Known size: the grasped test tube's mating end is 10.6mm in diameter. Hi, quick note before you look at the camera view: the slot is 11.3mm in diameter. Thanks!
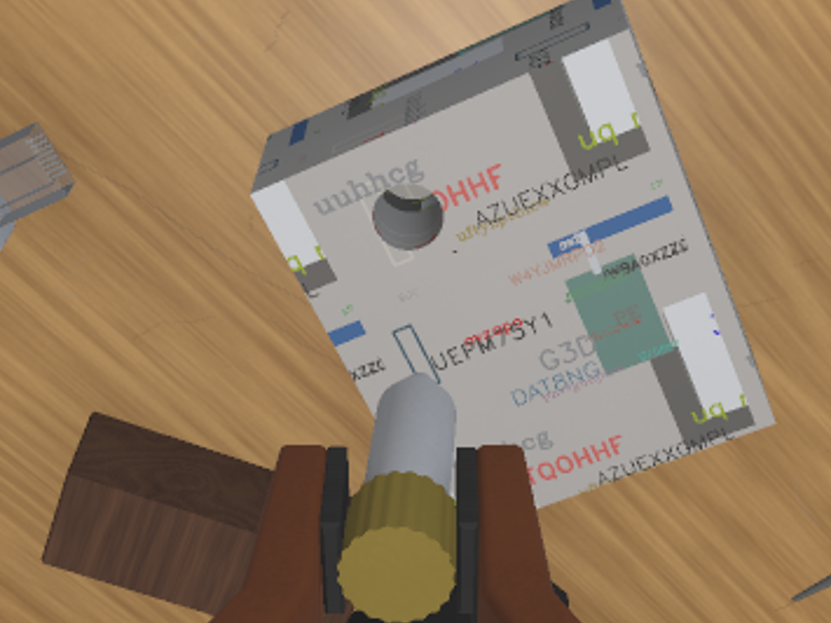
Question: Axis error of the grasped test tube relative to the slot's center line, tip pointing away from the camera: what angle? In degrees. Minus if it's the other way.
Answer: +2
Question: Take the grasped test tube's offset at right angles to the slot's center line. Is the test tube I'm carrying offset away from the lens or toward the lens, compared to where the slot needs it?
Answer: It's offset away from the lens.
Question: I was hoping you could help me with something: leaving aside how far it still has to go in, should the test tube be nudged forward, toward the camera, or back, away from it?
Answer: forward
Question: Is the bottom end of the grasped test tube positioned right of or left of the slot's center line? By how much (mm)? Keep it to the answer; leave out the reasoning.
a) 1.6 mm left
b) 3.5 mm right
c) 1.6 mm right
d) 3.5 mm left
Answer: b
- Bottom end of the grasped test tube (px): [420, 380]
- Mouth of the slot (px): [407, 217]
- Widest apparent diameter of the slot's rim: 72 px
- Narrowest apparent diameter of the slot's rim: 66 px
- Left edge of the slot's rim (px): [372, 214]
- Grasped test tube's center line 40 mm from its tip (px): [400, 542]
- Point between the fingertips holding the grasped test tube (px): [402, 489]
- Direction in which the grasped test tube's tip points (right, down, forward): [0.04, -0.55, 0.84]
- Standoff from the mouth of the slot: 40.5 mm
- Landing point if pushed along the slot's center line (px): [427, 254]
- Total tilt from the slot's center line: 3°
